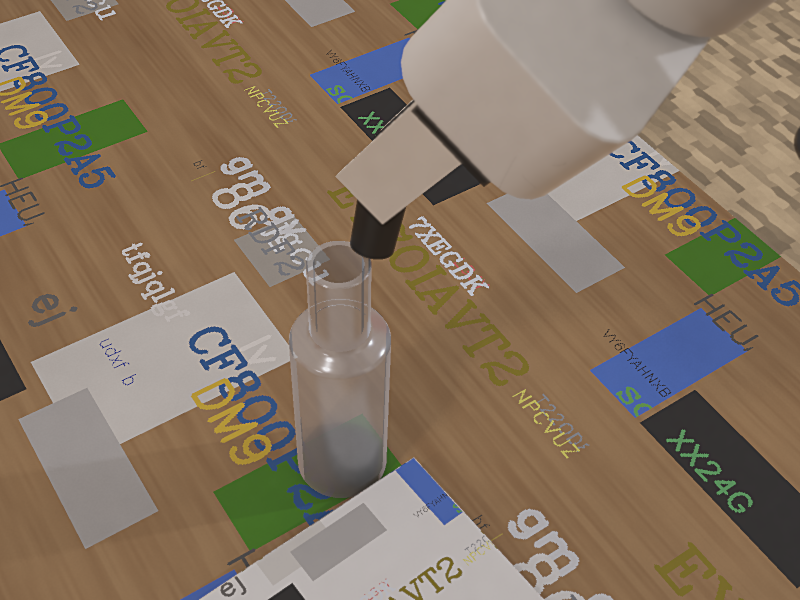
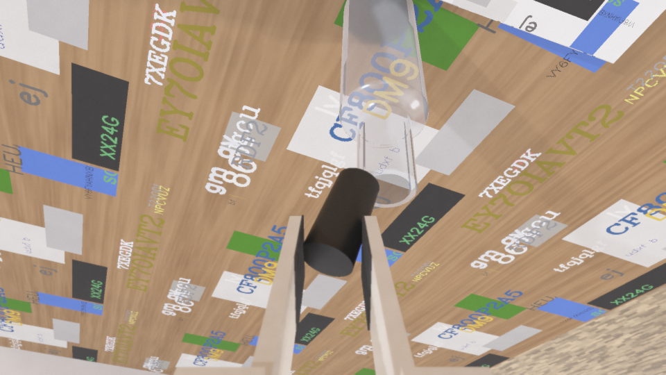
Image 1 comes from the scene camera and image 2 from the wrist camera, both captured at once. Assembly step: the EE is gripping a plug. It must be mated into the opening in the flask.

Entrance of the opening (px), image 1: [338, 263]
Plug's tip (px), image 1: [372, 246]
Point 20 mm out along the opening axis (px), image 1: [337, 221]
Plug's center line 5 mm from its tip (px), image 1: [374, 234]
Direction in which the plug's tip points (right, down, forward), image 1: [-0.20, 0.80, 0.57]
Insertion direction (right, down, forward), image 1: [-0.03, 0.65, 0.76]
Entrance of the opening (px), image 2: [387, 189]
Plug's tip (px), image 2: [358, 183]
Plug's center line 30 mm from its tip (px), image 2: [329, 253]
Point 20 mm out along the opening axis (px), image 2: [389, 236]
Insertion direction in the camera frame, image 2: [0.04, -0.76, 0.65]
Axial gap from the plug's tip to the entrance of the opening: 2.8 mm
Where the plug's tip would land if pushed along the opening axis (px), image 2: [358, 177]
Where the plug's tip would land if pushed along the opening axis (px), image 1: [371, 252]

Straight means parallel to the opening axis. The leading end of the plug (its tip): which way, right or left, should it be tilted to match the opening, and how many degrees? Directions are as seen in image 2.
Left, 17°

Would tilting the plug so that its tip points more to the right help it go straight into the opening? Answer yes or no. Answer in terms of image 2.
no

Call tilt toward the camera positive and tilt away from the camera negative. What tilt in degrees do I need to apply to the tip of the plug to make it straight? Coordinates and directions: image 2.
+2°

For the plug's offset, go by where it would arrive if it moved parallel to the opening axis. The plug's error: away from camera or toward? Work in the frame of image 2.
Toward the camera.

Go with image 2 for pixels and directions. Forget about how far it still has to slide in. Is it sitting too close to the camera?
Yes

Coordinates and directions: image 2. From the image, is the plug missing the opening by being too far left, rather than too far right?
Yes

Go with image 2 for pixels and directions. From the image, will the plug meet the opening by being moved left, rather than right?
No

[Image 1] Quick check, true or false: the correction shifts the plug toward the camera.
True

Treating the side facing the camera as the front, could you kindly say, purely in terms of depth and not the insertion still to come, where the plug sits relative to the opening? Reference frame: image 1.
Behind it
